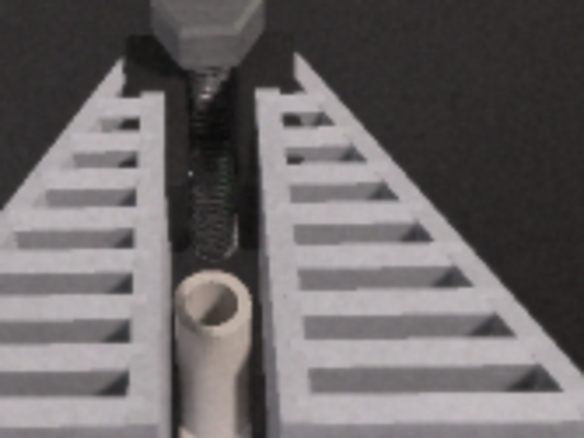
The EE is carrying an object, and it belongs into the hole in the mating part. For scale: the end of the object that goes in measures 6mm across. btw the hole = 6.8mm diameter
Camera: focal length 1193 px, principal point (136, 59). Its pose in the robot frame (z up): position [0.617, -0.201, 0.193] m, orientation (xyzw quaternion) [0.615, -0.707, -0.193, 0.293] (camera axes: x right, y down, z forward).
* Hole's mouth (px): (212, 303)
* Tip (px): (214, 241)
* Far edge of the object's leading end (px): (213, 221)
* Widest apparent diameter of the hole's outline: 53 px
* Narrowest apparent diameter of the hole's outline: 44 px
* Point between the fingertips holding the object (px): (209, 68)
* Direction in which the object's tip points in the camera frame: [0.06, 0.67, 0.74]
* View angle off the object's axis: 33.7°
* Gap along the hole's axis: 11.4 mm
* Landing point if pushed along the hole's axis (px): (215, 295)
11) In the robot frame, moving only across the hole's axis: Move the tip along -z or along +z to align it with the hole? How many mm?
+z, 1.0 mm
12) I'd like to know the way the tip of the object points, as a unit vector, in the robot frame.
[-0.99, -0.01, -0.12]
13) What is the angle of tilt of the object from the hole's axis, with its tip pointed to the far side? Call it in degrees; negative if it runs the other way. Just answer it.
3.5
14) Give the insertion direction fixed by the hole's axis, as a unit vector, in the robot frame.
[-1.00, 0.00, -0.06]
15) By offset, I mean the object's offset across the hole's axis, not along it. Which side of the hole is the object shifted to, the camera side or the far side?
The far side, 1.1 mm.
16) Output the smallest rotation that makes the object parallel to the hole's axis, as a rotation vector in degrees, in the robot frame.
[0, 3, -1]
